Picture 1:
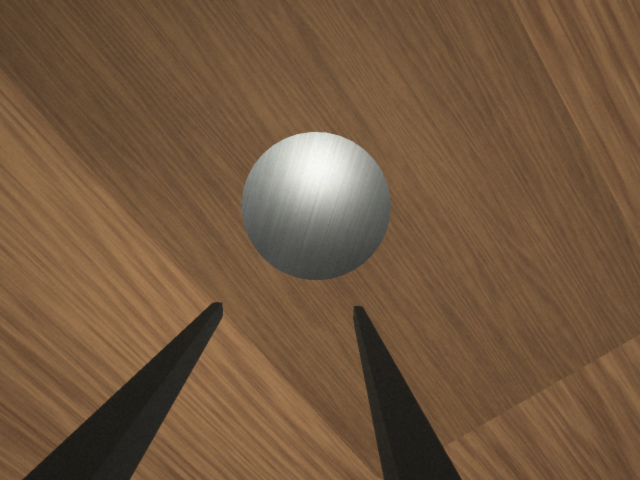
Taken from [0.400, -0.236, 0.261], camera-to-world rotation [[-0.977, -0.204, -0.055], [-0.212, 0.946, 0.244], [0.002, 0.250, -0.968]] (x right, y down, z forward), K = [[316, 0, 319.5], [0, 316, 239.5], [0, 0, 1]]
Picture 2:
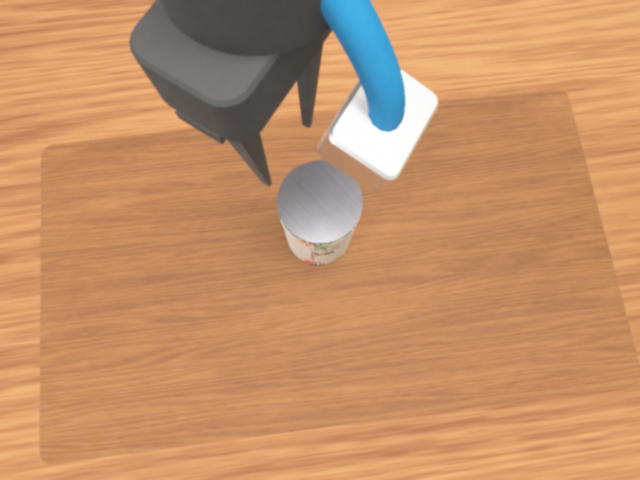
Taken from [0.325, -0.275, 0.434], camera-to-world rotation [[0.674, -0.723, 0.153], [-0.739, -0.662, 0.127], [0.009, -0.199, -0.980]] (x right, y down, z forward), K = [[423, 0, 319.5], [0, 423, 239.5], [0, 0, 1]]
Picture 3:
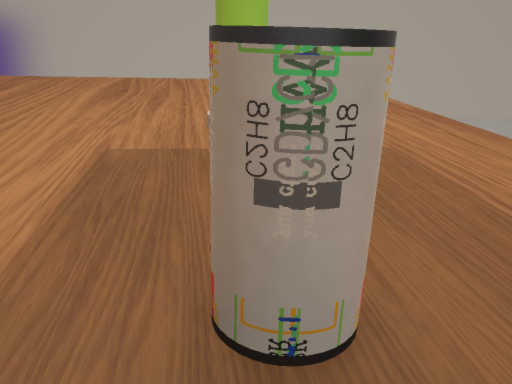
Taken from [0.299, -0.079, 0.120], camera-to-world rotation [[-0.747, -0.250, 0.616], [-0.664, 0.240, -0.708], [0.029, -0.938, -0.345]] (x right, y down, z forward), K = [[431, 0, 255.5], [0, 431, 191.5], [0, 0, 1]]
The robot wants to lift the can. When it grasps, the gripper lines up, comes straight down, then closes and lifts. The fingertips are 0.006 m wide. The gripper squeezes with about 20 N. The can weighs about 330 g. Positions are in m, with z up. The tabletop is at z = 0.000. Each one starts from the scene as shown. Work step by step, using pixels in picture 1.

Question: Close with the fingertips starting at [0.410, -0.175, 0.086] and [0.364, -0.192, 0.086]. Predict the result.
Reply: Open fingertips: [280, 260] and [364, 247]
Their height above the table: 0.086 m
Way in: clear.
The fingers overlap it by 0.036 m from their tips.
They meet a corner or a slope.
That's too steep for friction to hold.
Answer: It slips out as the fingers close.

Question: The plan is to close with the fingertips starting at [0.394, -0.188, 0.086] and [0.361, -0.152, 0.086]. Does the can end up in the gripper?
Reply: Open fingertips: [312, 243] and [352, 311]
Their height above the table: 0.086 m
Way in: a finger hits the can at [306, 266].
Answer: No
